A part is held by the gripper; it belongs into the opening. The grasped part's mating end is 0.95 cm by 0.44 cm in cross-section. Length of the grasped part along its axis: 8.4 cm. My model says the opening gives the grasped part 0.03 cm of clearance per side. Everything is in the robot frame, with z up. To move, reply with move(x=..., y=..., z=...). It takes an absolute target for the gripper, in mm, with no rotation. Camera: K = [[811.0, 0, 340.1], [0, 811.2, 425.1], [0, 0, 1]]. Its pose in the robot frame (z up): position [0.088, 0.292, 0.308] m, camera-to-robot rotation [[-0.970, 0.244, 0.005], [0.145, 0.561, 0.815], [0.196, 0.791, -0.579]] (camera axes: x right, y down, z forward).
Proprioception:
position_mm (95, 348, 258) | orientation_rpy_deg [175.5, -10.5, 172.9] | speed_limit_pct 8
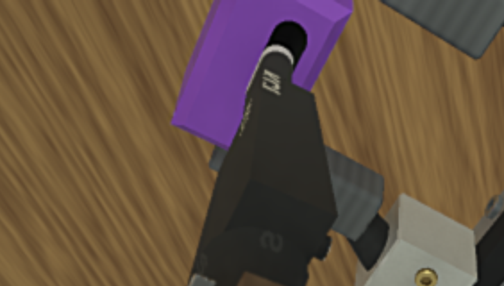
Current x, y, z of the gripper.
(95, 348, 258)
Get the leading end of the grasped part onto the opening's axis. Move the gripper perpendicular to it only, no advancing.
move(x=93, y=347, z=258)
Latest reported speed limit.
8%
